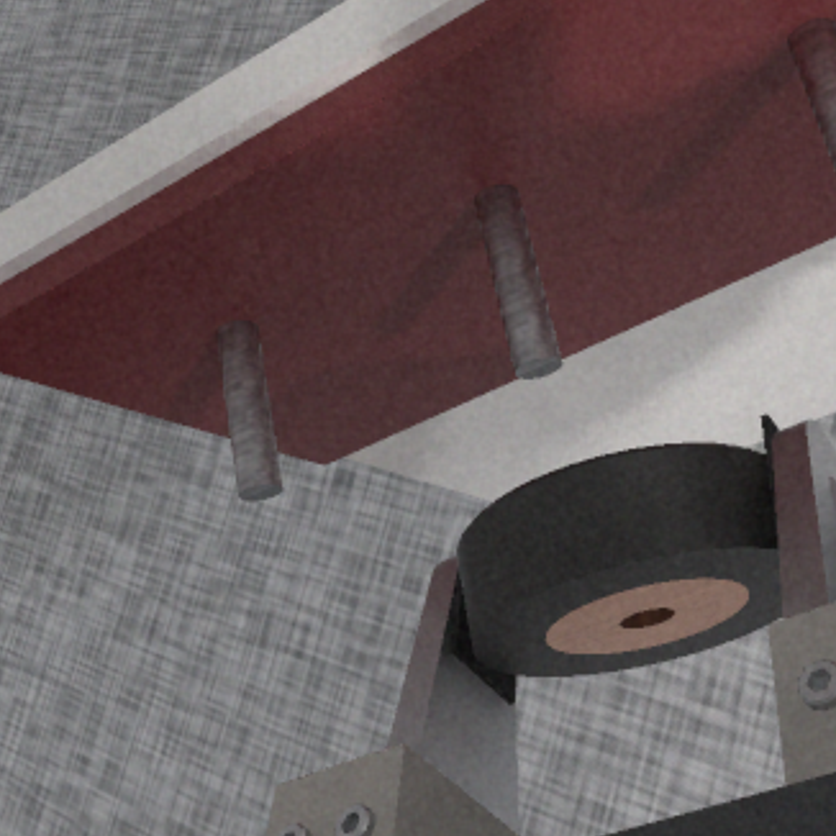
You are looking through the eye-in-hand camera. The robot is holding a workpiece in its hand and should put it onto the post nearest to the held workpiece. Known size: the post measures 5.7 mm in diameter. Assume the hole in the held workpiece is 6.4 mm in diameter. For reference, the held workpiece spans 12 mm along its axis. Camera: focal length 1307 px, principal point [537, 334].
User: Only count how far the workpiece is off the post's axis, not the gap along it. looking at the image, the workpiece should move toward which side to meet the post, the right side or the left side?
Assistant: the left side
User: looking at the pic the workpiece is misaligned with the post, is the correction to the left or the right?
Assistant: to the left
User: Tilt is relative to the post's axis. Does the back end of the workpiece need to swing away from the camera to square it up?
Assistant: Yes
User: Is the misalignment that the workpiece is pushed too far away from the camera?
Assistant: Yes
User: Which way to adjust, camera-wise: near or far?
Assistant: Near.
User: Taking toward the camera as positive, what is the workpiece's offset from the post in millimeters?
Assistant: -7.4 mm
